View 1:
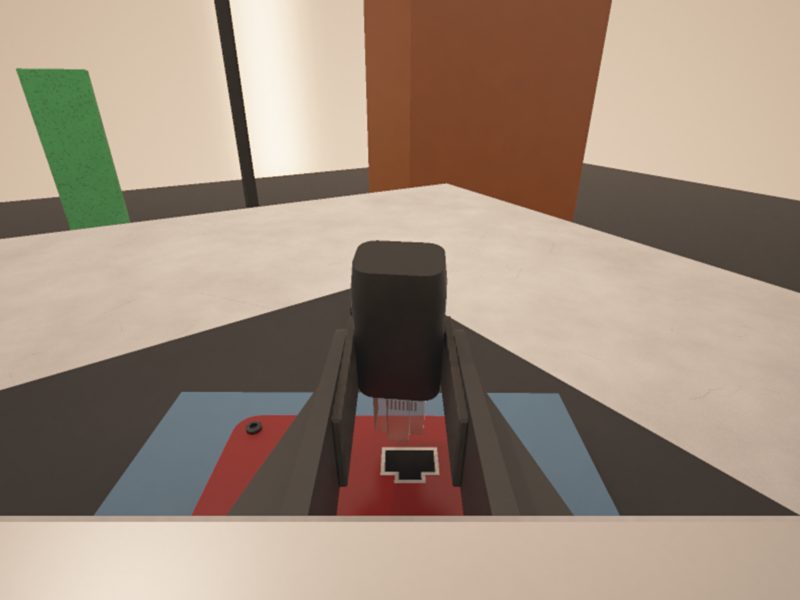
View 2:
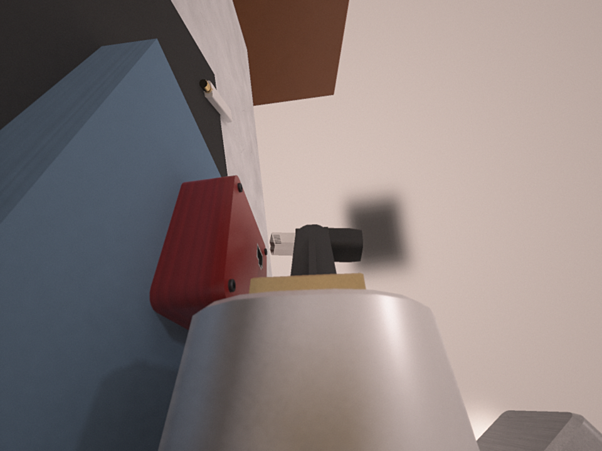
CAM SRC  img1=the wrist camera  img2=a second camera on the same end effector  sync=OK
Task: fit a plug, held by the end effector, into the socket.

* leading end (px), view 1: (400, 422)
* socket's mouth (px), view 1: (409, 460)
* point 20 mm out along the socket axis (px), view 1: (410, 394)
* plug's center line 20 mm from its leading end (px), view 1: (399, 363)
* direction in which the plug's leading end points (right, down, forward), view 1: [0.00, 0.80, 0.60]
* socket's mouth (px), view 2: (259, 256)
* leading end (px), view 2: (272, 244)
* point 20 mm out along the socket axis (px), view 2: (297, 251)
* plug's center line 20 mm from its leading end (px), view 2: (309, 244)
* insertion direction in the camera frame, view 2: [-0.99, 0.13, 0.01]
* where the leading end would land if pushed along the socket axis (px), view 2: (259, 245)
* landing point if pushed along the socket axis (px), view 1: (400, 444)

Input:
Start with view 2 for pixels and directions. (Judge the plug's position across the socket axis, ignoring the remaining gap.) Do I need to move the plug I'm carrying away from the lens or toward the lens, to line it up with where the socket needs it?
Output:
I need to move it toward the lens.

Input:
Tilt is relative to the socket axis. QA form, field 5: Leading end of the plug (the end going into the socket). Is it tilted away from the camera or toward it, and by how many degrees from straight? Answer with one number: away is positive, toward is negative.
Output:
5.7°

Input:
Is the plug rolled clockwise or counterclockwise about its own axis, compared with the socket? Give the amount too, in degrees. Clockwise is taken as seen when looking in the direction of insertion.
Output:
5.3° clockwise

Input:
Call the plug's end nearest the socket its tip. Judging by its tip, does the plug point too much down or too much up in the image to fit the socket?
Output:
up
